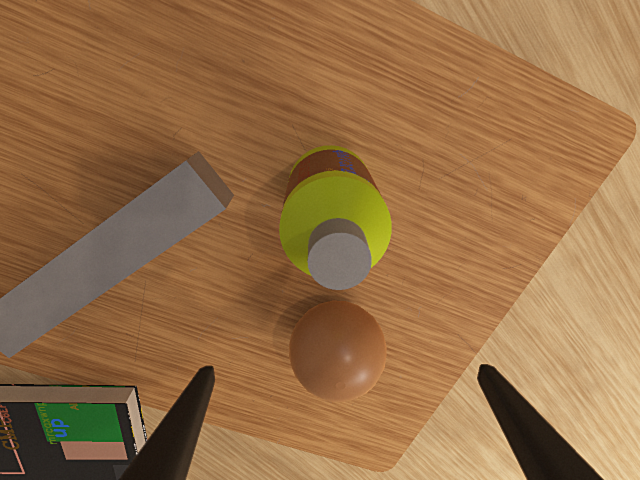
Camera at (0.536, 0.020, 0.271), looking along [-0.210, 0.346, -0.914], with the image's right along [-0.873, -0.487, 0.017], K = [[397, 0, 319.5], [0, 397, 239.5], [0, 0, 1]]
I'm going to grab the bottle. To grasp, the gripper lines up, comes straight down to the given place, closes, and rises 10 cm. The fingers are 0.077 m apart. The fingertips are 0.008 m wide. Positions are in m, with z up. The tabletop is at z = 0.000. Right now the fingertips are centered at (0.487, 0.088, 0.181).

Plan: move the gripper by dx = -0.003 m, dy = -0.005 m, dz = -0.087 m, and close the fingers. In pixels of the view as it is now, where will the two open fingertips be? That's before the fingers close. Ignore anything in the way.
(265, 242) and (422, 241)

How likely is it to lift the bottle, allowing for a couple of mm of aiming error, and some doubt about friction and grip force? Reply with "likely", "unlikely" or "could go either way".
likely
